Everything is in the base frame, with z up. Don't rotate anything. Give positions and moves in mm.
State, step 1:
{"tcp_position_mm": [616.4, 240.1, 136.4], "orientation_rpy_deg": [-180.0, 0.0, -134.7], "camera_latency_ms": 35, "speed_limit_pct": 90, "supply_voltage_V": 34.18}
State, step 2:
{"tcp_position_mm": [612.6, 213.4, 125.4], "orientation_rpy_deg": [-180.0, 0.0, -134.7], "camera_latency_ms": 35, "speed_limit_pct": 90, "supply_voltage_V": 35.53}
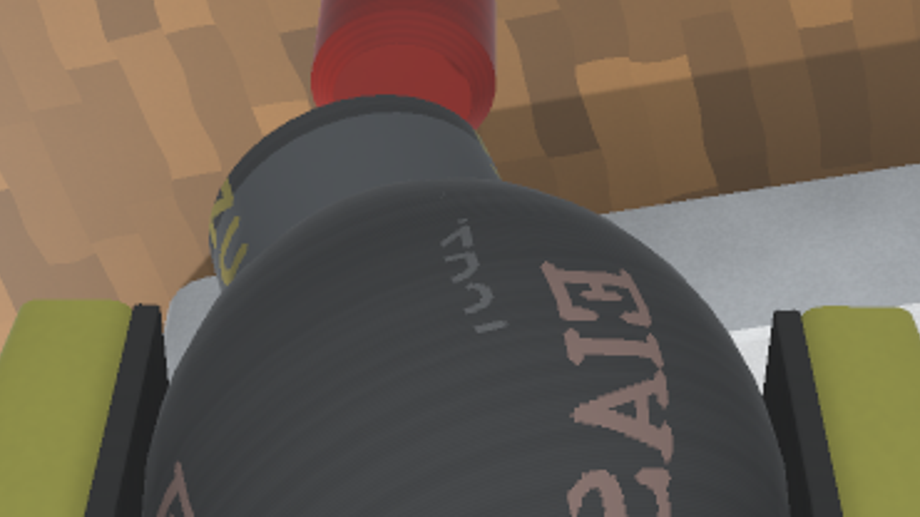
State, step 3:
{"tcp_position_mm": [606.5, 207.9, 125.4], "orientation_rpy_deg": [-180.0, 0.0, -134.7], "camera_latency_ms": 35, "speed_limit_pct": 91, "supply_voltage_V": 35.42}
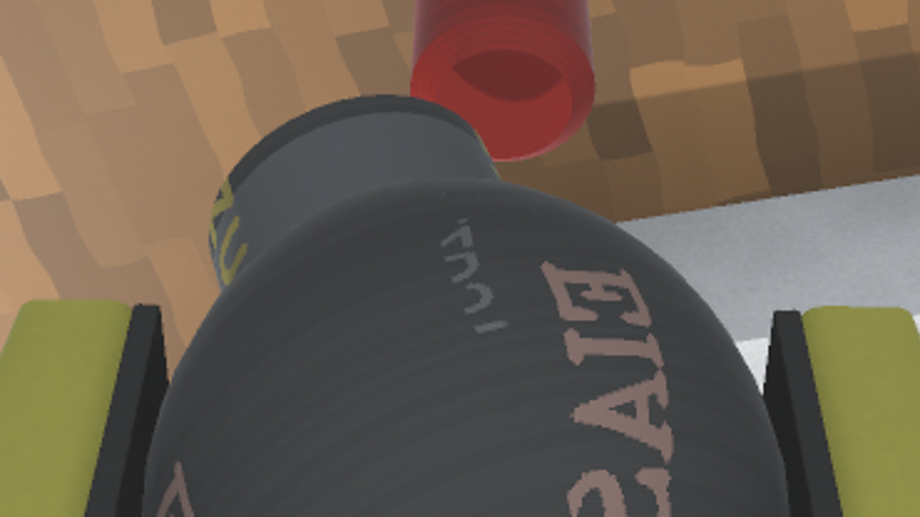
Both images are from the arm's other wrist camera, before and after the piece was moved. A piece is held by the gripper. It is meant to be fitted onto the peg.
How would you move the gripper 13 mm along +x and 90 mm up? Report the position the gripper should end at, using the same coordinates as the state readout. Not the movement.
[619.5, 207.9, 215.4]
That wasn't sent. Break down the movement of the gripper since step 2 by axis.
[-6.1, -5.5, 0.0]
